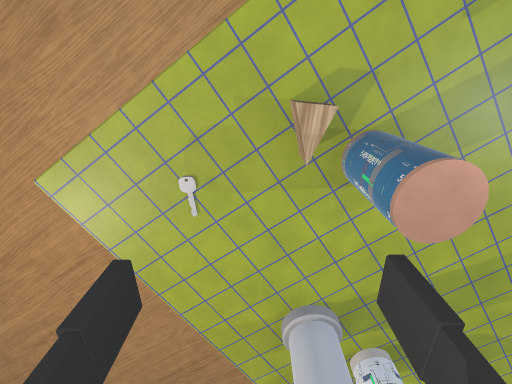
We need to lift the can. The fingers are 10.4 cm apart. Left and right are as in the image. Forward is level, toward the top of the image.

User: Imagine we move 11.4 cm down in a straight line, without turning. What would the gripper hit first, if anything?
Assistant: Nothing
